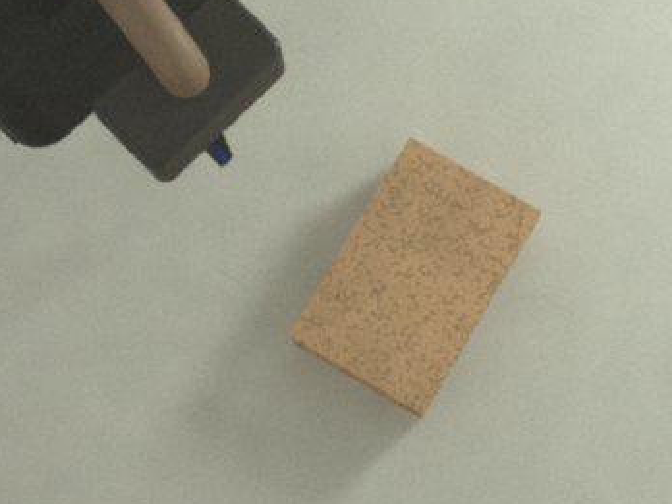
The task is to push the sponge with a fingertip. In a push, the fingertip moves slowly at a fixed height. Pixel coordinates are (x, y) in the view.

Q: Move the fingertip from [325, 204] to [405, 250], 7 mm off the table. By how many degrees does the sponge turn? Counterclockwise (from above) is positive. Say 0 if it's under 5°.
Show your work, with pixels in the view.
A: In the view, it goes mostly right.
The center of mass is at [415, 279].
The push's line passes above the center of mass.
Pushing right, above the center of mass, turns it clockwise.
Answer: -12
